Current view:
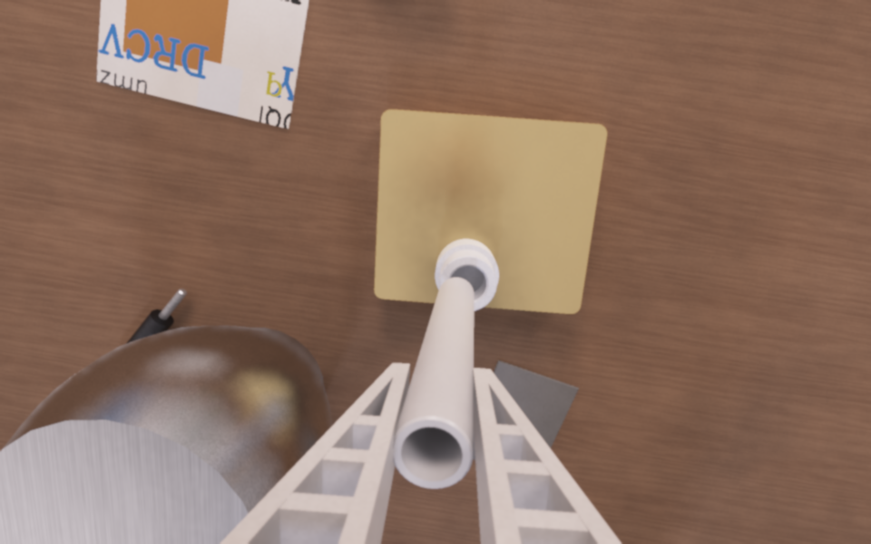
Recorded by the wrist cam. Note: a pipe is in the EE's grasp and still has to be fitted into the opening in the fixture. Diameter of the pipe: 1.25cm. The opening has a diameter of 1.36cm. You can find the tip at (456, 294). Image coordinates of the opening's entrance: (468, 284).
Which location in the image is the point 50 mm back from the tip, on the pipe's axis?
(447, 350)

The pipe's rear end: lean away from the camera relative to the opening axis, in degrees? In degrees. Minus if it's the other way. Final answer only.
-0.6

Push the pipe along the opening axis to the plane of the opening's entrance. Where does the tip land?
(456, 289)

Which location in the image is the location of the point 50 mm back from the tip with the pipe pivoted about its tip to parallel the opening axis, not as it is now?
(457, 351)

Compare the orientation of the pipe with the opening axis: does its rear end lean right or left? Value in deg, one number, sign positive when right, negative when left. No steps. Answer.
-2.7

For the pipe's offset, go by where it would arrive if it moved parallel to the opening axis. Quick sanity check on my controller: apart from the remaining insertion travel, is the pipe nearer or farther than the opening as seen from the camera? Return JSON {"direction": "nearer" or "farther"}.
{"direction": "farther"}

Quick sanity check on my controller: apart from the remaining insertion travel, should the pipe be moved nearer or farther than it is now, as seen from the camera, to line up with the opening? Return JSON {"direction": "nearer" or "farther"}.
{"direction": "nearer"}

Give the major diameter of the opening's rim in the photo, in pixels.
37 px

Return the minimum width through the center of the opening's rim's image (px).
36 px

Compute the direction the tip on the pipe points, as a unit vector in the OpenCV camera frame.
[0.09, -0.22, 0.97]

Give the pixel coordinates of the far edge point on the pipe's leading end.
(457, 311)

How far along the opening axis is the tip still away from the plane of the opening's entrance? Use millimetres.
Can't tell exactly when looking along the axis: about 1 to 18 mm. A side view would settle it.

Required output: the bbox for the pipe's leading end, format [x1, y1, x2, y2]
[438, 277, 474, 311]

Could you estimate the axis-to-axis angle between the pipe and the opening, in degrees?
2.8 deg

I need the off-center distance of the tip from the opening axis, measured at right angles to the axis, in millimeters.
5 mm
